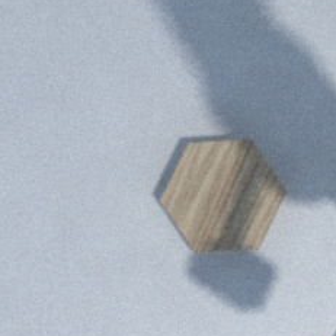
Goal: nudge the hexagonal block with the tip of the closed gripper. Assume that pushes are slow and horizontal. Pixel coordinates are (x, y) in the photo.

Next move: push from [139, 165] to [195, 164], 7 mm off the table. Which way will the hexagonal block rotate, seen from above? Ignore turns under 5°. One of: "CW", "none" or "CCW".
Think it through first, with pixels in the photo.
In the photo, it goes mostly right.
The center of mass is at [223, 196].
The push's line passes above the center of mass.
Pushing right, above the center of mass, turns it clockwise.
Answer: CW
